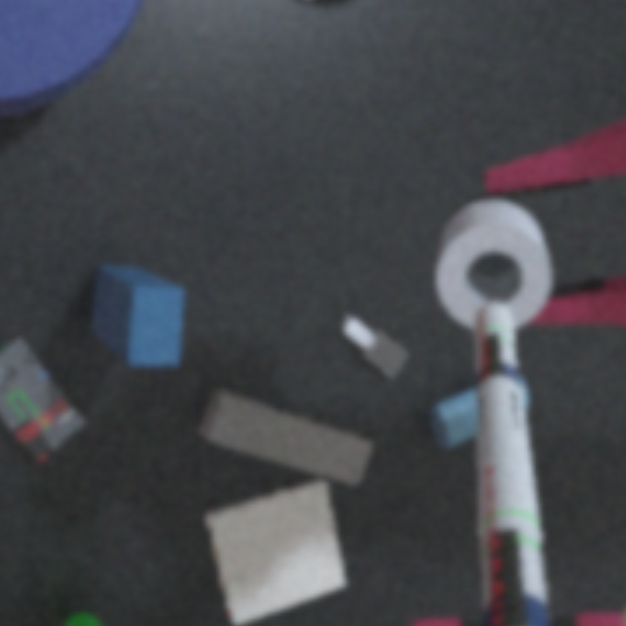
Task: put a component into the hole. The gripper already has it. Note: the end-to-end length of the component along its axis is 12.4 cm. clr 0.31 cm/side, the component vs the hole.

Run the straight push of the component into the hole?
Yes. It's lined up and straight, so guide it straight in.
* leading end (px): [491, 301]
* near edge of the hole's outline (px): [491, 250]
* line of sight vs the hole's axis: 18°
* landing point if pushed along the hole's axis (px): [488, 272]
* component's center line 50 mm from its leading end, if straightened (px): [499, 404]
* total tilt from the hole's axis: 0°
